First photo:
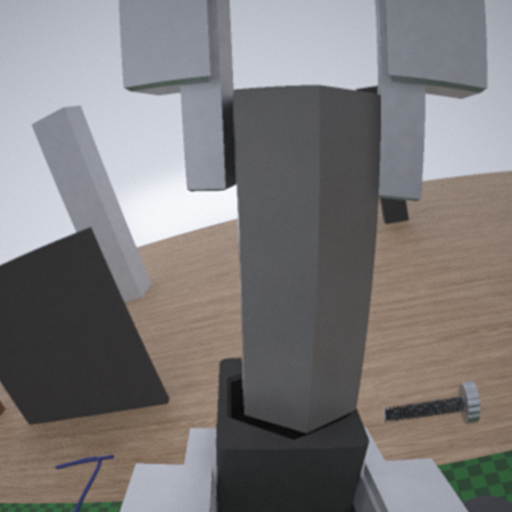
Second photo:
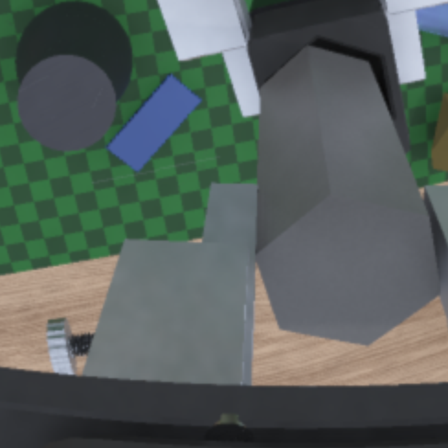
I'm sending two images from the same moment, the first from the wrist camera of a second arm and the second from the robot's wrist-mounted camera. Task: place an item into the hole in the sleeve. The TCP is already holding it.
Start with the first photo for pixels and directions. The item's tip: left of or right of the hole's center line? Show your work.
Tip at (297, 393), hole at (286, 395)
Gap along the axis ≈ 0.7 mm
Pushed straight in, it lands at (296, 395)
Its miss has a component of 10.4 px right
Scale that way ≈ 3.91 px/mm
Offset = 10.4 / 3.91 = 2.7 mm
=> right
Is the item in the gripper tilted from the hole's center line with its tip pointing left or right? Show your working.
Tip at (297, 393)
50 mm back along its center line: (303, 190)
If it were straight, that would be at (312, 190)
The difference has a component of 9.6 px left
At about 4.85 px/mm, that's 9.6 / 4.85 = 2.0 mm
Its back end leans asin(2.0 / 50) = 2° that way, so its tip points right
=> right
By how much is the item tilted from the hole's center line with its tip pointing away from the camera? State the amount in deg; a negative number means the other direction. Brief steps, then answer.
If it were straight, the item would be seen about 56° from end-on
It's seen about 56° from end-on
Its back end leans 56 - 56 = 0°
=> 0
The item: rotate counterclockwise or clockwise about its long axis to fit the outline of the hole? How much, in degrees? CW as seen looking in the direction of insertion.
1 degree clockwise
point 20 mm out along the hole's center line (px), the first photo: (292, 324)
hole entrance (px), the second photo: (331, 99)
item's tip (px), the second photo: (321, 103)
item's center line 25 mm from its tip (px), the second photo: (329, 148)
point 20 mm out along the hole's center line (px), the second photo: (335, 135)
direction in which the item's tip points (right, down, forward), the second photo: [0.01, -0.37, 0.93]
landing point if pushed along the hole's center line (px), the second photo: (321, 102)
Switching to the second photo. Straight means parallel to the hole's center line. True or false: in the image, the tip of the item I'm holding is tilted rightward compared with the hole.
False
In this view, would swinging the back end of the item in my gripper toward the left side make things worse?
No
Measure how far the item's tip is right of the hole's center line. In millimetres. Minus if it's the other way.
-2.7
